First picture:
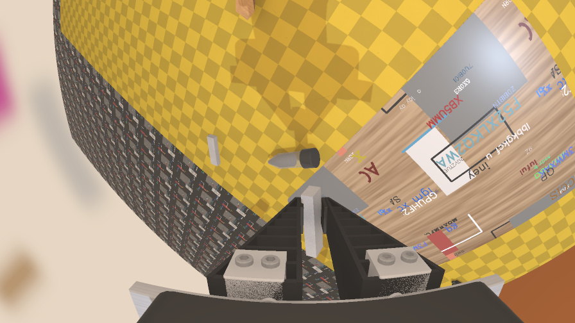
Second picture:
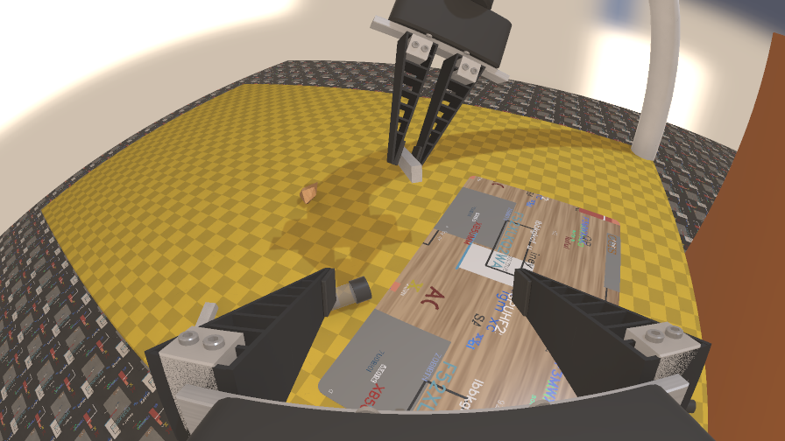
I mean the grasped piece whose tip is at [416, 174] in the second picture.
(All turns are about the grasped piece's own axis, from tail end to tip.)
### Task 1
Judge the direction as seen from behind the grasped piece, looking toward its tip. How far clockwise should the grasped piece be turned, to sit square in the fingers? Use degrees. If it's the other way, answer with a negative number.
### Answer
-25.7
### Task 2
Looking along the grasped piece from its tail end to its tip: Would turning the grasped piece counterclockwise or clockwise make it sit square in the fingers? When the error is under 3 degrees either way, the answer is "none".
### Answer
Counterclockwise
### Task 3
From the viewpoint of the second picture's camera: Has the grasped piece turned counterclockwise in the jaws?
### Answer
Yes
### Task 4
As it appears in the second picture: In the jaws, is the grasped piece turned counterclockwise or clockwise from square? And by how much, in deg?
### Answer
25.7 degrees counterclockwise
